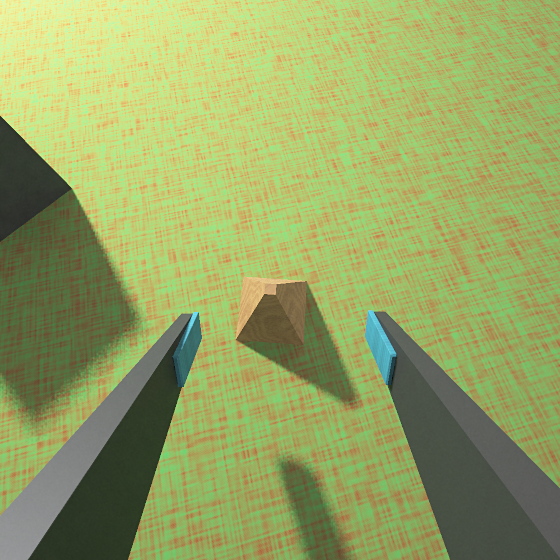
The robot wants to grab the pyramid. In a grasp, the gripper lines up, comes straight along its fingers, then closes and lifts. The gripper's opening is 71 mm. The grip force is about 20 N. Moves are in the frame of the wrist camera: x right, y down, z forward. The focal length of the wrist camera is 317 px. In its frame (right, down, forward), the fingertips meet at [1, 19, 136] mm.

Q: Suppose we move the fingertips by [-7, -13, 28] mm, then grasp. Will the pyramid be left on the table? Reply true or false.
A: false

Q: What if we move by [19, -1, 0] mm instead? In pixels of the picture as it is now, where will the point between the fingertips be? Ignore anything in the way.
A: [326, 320]

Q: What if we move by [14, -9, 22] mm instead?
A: [311, 300]

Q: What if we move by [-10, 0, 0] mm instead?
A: [260, 324]

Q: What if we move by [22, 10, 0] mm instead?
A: [335, 347]
